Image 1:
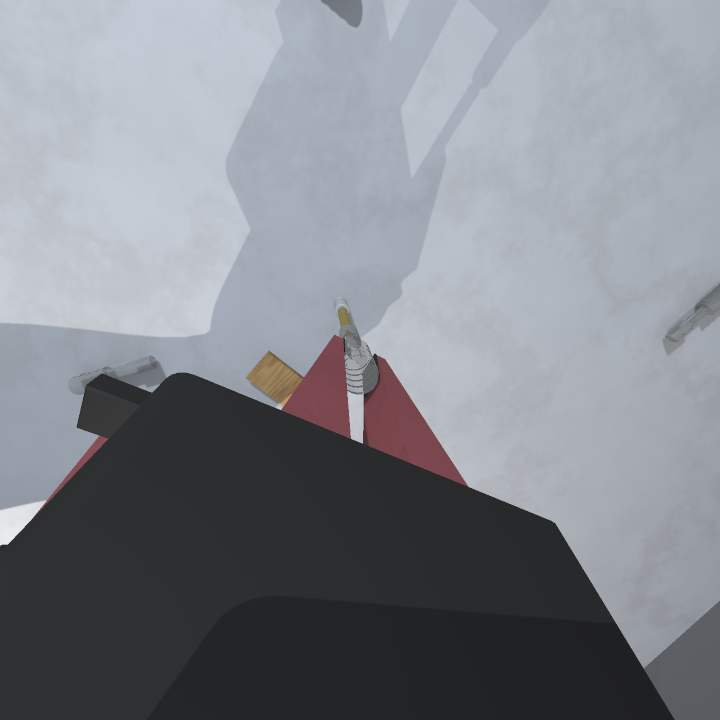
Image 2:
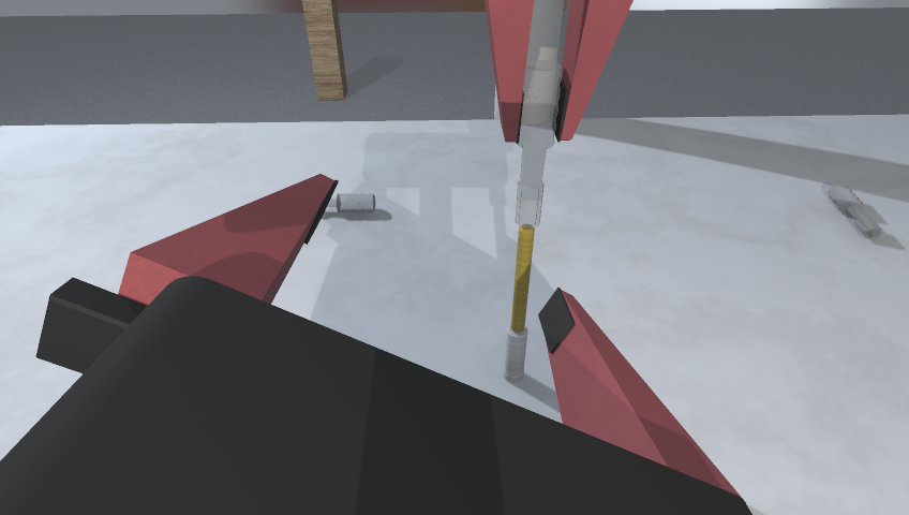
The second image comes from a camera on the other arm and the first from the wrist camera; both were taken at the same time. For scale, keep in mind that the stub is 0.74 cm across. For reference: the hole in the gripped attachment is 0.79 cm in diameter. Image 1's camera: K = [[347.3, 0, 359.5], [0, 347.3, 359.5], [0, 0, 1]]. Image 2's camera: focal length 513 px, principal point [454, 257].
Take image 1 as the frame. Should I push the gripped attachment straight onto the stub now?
Yes. It's lined up and straight, so slide it straight on.
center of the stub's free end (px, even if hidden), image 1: [347, 332]
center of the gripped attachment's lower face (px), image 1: [348, 333]
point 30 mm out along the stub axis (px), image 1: [351, 347]
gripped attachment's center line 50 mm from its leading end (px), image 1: [355, 361]
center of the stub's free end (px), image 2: [526, 226]
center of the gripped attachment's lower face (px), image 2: [527, 221]
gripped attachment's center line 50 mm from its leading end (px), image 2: [537, 116]
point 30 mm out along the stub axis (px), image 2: [532, 168]
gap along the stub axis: 0.0027 m
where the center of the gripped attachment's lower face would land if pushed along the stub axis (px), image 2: [526, 226]
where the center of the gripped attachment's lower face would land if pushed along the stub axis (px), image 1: [348, 332]
